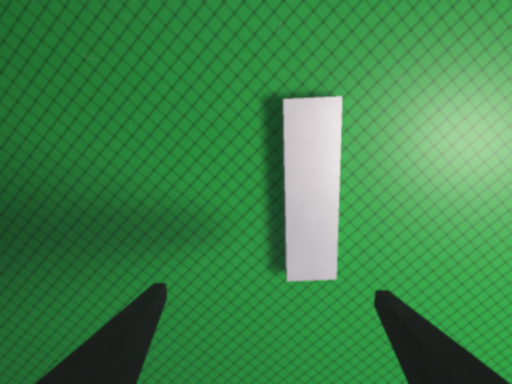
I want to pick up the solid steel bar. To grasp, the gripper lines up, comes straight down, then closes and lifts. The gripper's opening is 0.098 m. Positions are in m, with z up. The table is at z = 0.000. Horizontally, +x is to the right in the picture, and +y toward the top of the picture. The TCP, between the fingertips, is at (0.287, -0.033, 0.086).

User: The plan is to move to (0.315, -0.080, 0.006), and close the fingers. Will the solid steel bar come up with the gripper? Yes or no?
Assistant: No

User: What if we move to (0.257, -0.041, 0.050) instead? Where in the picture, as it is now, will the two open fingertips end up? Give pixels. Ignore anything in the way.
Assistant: (133, 266) and (300, 272)

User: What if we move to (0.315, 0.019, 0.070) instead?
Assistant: (225, 174) and (432, 182)

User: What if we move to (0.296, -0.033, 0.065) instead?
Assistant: (192, 267) and (376, 273)

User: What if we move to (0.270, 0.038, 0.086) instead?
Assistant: (111, 138) and (351, 147)
